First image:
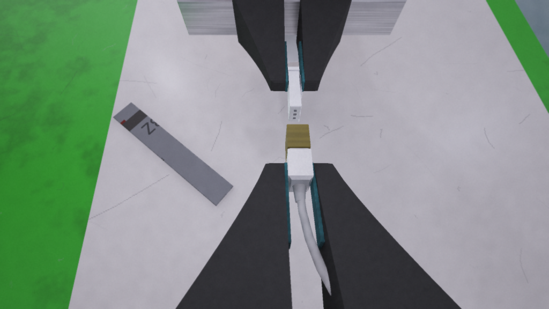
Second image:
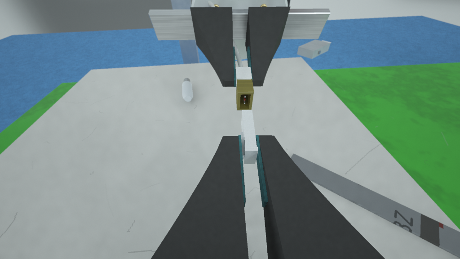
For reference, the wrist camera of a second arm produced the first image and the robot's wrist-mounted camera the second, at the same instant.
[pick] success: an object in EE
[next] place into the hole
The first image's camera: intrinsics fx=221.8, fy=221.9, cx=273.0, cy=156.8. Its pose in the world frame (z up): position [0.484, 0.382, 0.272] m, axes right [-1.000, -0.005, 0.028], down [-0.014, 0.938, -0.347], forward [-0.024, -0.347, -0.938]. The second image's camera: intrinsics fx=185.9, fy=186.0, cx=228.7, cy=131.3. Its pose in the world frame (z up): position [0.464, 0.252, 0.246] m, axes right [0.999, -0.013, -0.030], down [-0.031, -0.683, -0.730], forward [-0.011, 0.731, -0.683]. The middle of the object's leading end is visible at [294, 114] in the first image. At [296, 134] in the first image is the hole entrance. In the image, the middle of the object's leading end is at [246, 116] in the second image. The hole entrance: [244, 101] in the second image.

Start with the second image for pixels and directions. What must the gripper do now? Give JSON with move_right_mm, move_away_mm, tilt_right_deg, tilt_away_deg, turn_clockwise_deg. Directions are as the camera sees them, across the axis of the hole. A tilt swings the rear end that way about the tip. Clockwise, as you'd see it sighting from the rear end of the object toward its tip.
{"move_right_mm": 0.0, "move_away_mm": 0.0, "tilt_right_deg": 0, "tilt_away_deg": 0, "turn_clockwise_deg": 0}
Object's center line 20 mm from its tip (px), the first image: [292, 83]
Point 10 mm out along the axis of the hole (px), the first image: [294, 116]
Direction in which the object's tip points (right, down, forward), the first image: [0.00, 0.87, -0.50]
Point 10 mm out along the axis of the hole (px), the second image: [246, 115]
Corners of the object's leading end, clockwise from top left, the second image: [242, 109], [252, 109], [250, 122], [241, 122]
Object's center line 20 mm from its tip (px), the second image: [249, 148]
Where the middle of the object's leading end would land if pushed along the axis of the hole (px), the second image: [244, 101]
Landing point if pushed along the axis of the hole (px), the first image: [296, 134]
